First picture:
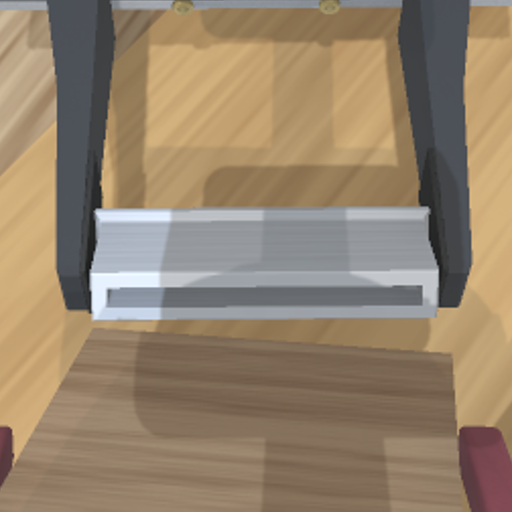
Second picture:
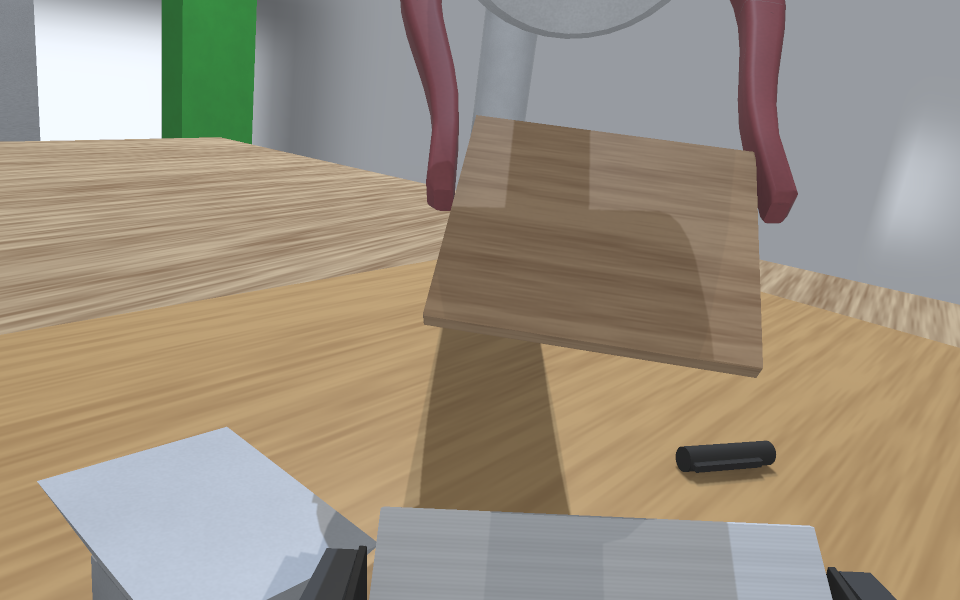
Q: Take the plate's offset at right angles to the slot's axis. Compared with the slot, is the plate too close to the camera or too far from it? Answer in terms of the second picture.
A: Too close
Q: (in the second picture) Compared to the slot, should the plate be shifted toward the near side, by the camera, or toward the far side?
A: Toward the far side, 6.6 mm.
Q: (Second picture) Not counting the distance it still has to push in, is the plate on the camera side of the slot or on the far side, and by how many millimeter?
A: On the camera side, 6.6 mm.
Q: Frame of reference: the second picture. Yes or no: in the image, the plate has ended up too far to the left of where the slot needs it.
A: No
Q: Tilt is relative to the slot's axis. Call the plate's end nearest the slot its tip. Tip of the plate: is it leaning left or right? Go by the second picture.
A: Left.
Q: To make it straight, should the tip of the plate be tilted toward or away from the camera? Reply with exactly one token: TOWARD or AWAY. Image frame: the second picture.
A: TOWARD
